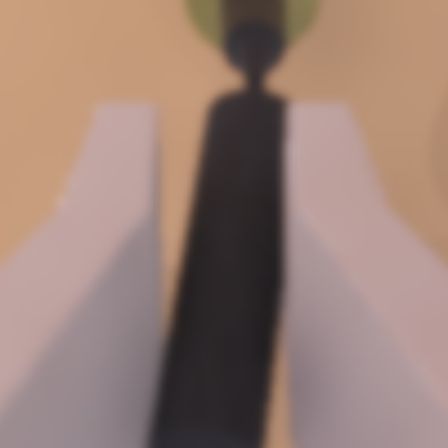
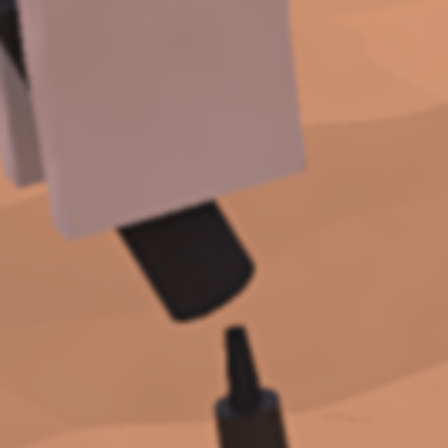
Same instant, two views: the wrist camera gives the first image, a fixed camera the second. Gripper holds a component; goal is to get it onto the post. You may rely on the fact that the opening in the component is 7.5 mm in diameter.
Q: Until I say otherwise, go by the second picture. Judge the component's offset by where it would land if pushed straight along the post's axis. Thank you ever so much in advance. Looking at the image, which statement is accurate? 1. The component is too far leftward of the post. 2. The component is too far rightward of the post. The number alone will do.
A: 1

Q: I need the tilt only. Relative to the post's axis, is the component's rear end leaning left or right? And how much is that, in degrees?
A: 21 degrees left

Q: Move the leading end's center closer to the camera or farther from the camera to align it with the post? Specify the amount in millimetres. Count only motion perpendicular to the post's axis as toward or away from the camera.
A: 0.3 mm farther
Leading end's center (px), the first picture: [255, 118]
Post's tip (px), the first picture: [255, 84]
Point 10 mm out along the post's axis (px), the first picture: [257, 138]
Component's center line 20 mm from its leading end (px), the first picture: [228, 298]
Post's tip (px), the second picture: [234, 329]
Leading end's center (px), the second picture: [214, 293]
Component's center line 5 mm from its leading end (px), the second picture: [188, 250]
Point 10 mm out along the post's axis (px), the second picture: [218, 231]
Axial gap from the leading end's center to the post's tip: 4.1 mm
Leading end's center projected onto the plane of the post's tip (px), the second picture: [220, 333]
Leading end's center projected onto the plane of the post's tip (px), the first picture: [254, 97]
